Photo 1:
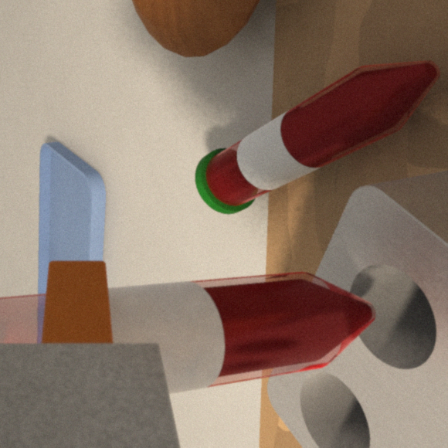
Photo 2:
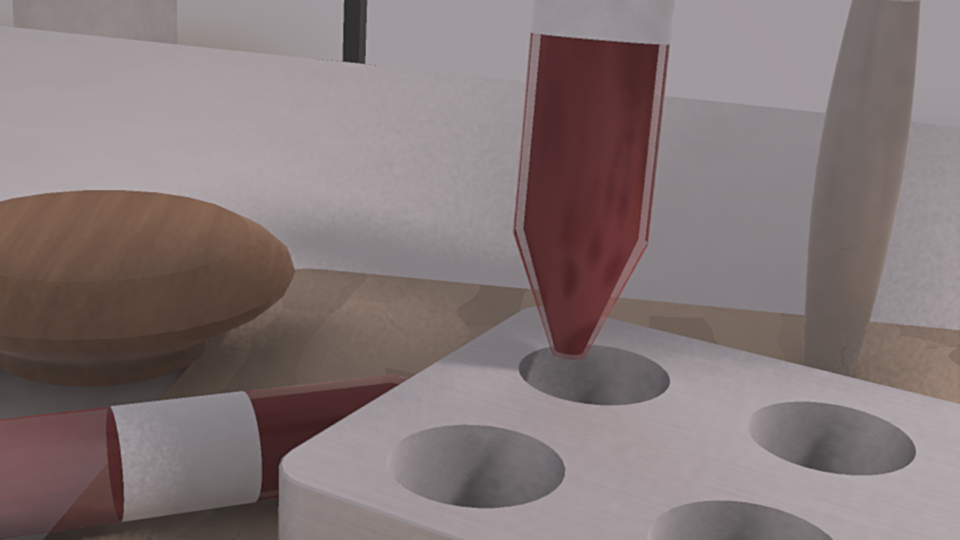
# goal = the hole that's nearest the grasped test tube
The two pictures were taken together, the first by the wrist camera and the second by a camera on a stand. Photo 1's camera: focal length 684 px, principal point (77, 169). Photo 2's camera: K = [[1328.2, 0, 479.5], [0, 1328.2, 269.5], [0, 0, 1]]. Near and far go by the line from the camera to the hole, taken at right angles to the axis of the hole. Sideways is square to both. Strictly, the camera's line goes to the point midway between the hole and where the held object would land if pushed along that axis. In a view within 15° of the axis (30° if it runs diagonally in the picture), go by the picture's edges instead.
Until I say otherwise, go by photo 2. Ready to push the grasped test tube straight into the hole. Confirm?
No. Swing the grasped test tube's rear end 8 deg toward the viewer, pivoting on its tip. Move the grasped test tube 5.0 mm to the right. Then guide it straight in.
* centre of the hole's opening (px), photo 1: (389, 316)
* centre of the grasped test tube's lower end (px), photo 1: (366, 311)
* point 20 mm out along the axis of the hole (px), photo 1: (334, 332)
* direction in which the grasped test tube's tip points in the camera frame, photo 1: [0.90, 0.00, 0.44]
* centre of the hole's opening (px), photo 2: (594, 373)
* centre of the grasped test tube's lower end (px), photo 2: (568, 355)
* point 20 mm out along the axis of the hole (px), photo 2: (603, 272)
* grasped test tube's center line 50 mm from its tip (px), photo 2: (595, 86)
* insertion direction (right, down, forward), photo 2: [-0.06, 0.94, 0.33]
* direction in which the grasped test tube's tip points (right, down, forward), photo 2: [-0.08, 0.98, 0.20]
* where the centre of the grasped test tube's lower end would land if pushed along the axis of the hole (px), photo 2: (567, 370)
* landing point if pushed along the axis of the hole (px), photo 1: (374, 309)
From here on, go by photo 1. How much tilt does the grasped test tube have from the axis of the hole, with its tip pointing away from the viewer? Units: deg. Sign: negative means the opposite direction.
5
